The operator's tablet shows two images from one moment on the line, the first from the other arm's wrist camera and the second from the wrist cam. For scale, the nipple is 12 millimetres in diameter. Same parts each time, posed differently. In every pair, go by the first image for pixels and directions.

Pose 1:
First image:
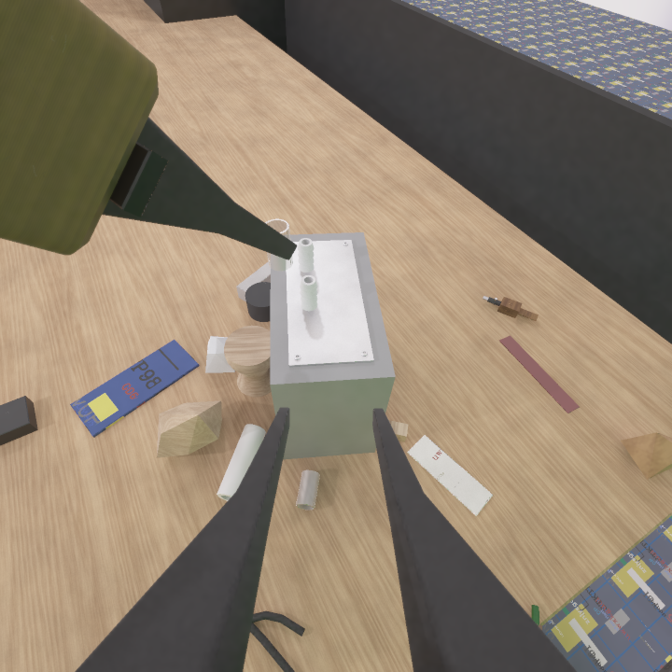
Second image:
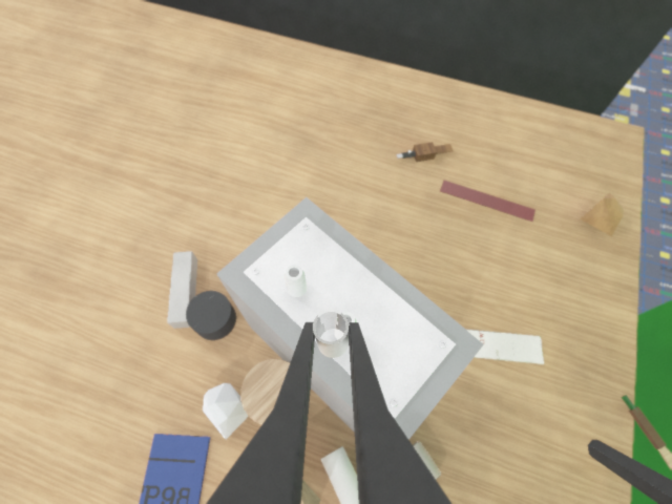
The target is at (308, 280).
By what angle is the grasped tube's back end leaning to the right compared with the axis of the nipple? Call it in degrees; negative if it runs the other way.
-2
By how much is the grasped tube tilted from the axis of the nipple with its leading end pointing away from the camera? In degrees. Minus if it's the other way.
-2
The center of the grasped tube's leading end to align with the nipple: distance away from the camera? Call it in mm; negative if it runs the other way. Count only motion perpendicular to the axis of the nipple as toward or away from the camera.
6.4

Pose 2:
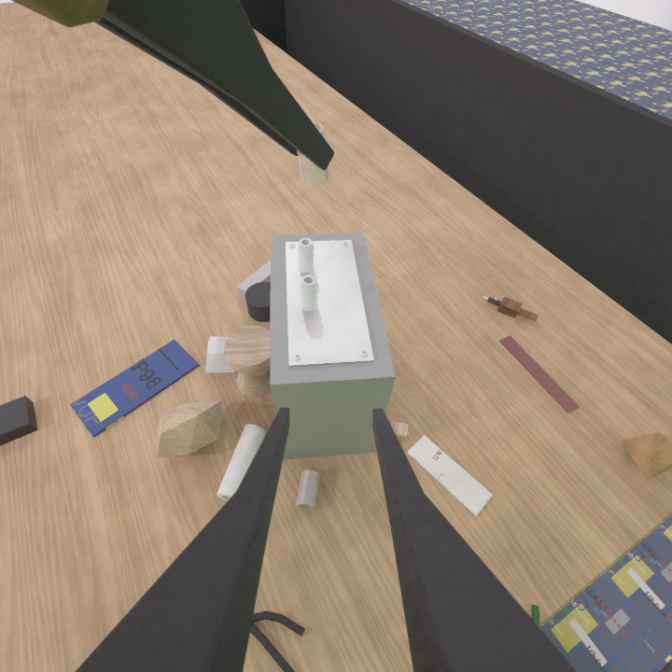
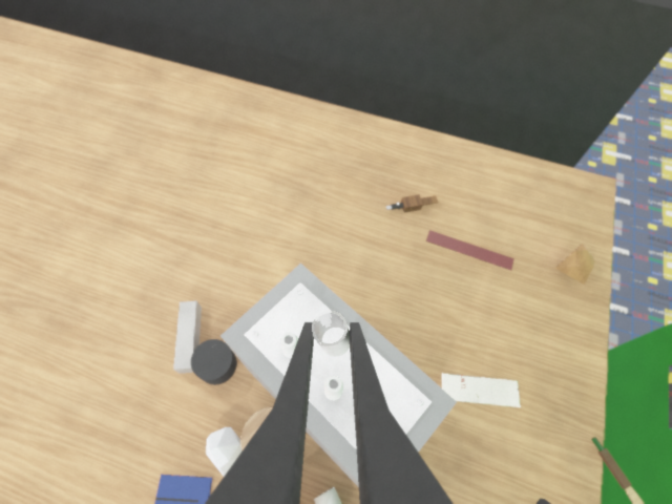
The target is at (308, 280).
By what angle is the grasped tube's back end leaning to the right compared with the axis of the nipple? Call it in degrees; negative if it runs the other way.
-7
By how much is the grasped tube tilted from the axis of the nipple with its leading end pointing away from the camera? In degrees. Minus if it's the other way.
-1
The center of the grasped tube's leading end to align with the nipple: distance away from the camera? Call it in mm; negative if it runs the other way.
-5.2

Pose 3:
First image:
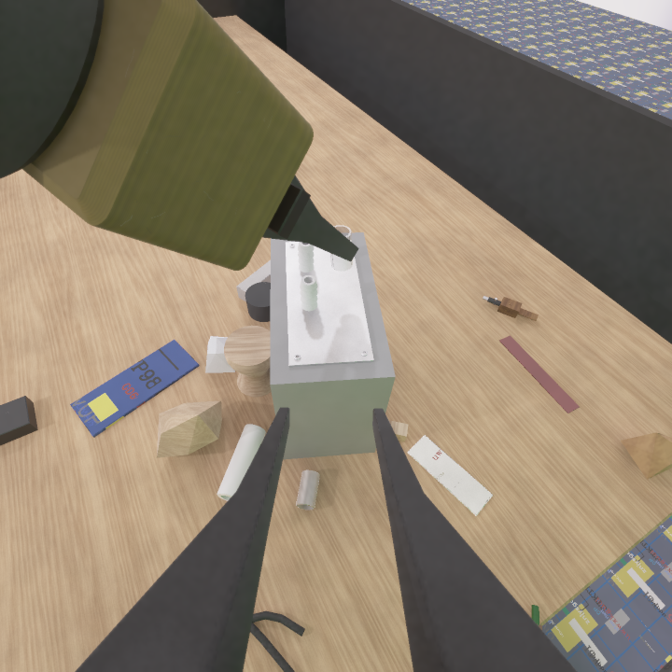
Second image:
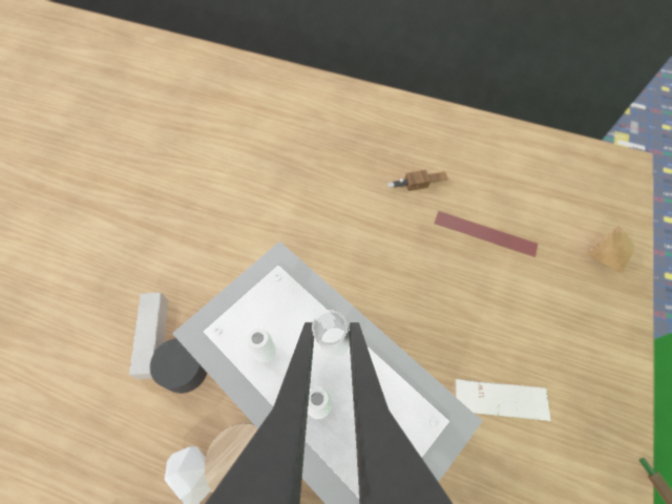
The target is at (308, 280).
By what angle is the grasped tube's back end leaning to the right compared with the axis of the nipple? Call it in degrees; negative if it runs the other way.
-6
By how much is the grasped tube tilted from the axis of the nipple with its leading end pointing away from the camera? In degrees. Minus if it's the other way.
-1
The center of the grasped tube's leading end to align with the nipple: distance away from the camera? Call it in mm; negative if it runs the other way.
-13.6
